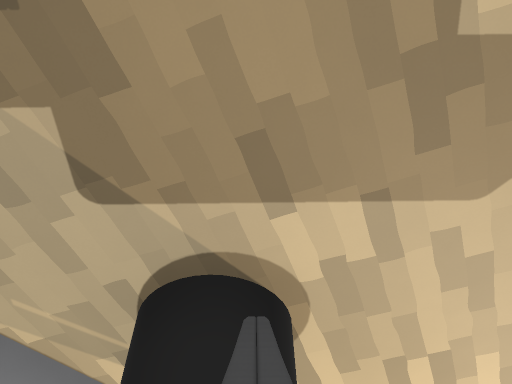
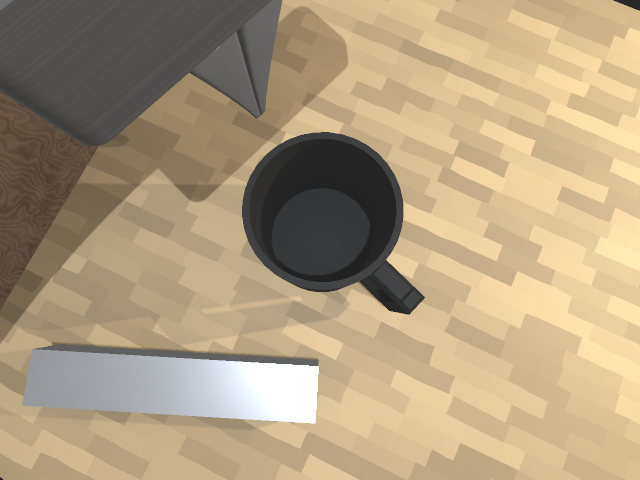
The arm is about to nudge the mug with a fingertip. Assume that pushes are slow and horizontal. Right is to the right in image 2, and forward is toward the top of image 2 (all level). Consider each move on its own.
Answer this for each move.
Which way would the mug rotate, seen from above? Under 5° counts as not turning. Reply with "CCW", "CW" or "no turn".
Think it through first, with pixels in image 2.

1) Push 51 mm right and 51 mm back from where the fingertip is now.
Center of mass: (329, 234)
Path: (258, 113) to (344, 194)
Looking along the push, its line passes 21 mm left of the center of mass.
Pushing on the left turns it clockwise.
Answer: CW

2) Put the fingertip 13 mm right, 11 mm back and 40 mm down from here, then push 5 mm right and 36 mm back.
Center of mass: (329, 234)
Path: (285, 156) to (292, 206)
Looking along the push, its line passes 21 mm right of the center of mass.
Pushing on the right turns it counterclockwise.
Answer: CCW

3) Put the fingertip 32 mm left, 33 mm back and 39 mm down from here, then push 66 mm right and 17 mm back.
Center of mass: (329, 234)
Path: (221, 185) to (316, 209)
Looking along the push, its line passes 19 mm left of the center of mass.
Pushing on the left turns it clockwise.
Answer: CW
